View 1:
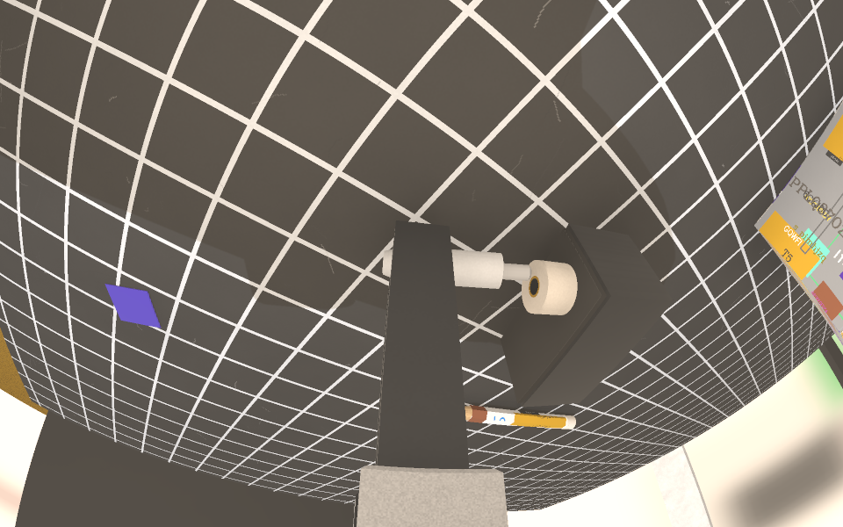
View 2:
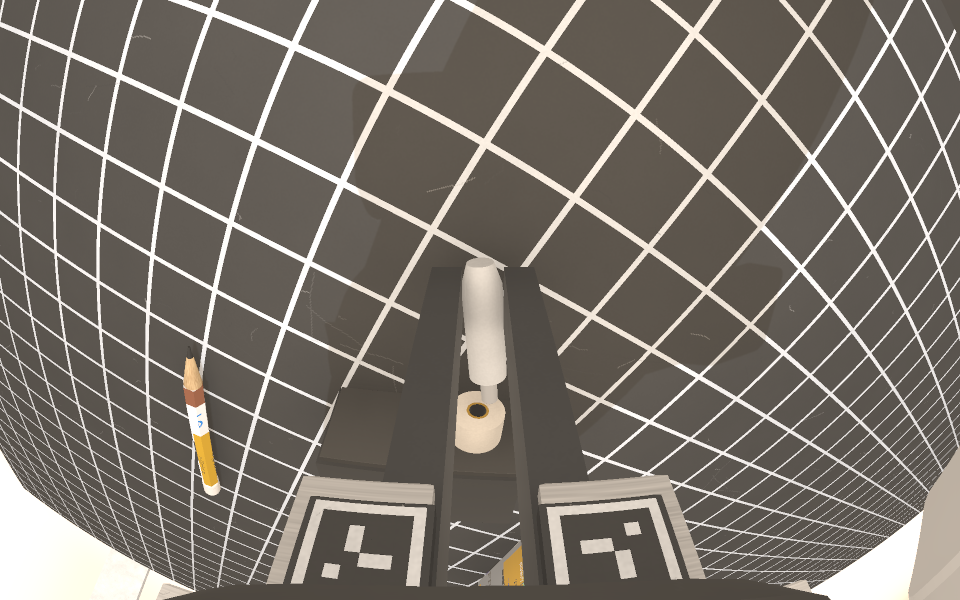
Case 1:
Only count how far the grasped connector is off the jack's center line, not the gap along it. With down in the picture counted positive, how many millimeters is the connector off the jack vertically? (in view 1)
-4.5 mm
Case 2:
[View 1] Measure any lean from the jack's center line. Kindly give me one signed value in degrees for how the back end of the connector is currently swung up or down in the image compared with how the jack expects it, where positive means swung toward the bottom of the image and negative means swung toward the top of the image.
+2°
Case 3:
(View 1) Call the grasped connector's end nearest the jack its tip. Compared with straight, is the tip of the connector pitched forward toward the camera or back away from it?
The tip is pitched forward toward the camera.
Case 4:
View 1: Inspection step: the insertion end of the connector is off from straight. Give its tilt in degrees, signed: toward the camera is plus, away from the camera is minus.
11°
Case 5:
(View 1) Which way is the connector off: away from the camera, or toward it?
toward
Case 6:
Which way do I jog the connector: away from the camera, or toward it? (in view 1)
away
